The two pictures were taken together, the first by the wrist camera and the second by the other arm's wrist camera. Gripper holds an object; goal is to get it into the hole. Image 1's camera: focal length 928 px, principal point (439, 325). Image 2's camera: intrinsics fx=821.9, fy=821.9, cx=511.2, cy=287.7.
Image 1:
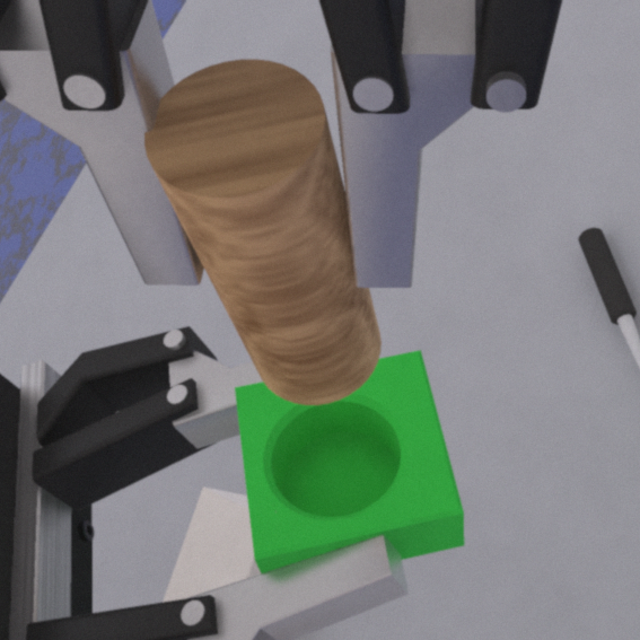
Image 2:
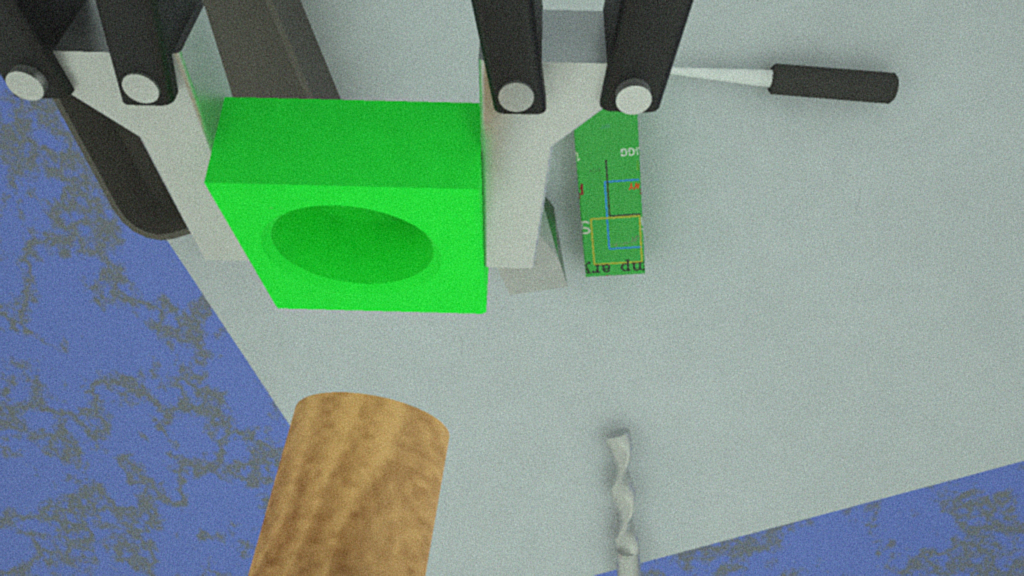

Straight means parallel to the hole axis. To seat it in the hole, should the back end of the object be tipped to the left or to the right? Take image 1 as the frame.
right

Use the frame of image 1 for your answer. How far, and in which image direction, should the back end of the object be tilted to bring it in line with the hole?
4° to the right

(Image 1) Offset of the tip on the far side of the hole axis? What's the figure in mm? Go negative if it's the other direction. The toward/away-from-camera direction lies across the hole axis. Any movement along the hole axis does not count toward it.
6.0

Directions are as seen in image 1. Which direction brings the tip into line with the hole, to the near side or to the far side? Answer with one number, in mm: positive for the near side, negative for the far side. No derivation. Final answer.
6.0

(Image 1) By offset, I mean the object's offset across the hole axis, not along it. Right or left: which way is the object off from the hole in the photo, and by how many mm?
Right, 1.3 mm

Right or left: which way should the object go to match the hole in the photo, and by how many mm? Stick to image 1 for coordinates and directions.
Left, 1.3 mm

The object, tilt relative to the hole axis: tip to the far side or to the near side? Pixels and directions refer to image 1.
far side
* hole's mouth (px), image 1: (335, 453)
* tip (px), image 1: (318, 347)
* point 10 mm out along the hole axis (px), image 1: (329, 427)
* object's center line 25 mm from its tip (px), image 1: (288, 268)
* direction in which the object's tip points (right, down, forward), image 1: [0.07, 0.50, 0.86]
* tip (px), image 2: (372, 424)
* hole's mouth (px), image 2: (352, 254)
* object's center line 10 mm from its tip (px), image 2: (357, 492)
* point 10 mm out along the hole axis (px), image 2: (344, 311)
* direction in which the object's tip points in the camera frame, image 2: [0.12, -0.85, 0.51]
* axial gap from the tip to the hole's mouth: 27.5 mm
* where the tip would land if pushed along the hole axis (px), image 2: (391, 258)
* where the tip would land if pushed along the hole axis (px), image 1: (335, 426)
